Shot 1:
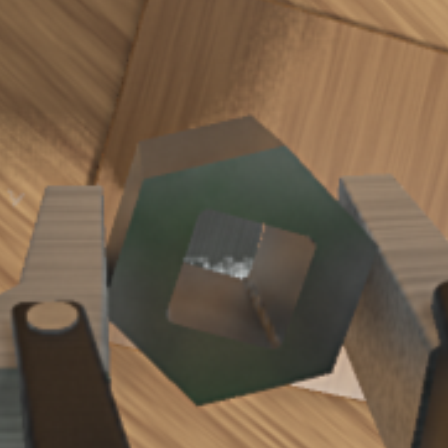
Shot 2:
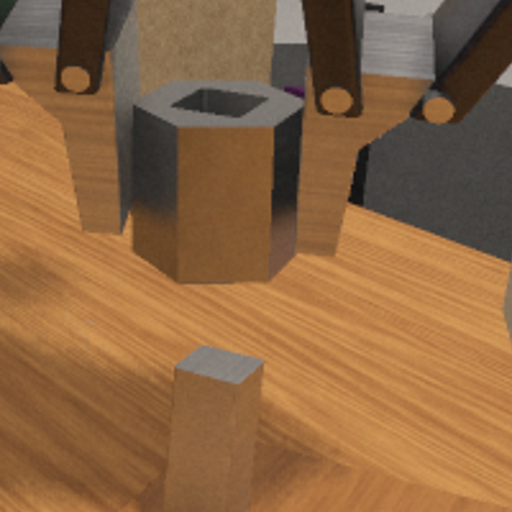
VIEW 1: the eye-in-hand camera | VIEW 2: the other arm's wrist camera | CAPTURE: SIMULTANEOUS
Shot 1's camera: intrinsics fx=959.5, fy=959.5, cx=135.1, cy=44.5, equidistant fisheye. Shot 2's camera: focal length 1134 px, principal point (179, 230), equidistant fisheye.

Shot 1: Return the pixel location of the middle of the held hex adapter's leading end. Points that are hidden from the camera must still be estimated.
(216, 222)
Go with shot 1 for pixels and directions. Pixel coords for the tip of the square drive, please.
(217, 243)
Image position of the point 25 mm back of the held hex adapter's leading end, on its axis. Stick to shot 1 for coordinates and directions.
(238, 273)
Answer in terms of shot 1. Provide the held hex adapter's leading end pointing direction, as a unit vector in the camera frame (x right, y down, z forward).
[-0.01, -0.04, 1.00]
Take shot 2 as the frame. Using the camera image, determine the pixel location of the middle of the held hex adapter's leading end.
(217, 251)
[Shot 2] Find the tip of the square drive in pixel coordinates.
(220, 363)
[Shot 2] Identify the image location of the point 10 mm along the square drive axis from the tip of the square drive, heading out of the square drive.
(224, 311)
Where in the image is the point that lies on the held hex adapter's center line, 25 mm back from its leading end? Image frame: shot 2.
(219, 117)
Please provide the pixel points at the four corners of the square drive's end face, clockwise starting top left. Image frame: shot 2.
(172, 367), (203, 344), (266, 360), (238, 384)
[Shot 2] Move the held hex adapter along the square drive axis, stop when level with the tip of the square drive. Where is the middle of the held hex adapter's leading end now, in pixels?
(208, 350)
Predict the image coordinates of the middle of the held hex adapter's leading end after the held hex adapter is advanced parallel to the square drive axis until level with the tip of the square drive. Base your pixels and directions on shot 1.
(198, 209)
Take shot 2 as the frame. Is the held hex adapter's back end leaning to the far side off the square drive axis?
no
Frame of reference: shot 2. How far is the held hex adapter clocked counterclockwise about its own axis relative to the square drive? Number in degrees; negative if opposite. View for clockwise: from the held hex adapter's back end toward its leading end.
-1
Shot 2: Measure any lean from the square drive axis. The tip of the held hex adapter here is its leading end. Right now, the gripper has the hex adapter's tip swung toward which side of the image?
Right
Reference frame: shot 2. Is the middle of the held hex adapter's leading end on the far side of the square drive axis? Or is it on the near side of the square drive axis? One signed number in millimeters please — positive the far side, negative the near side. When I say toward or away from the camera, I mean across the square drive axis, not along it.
5.6
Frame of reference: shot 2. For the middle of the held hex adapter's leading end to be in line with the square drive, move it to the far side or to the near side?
near side
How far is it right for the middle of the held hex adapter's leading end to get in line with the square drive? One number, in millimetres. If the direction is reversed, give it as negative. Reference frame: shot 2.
2.3
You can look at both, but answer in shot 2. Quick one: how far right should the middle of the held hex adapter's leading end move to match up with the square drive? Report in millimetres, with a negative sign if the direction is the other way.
2.3
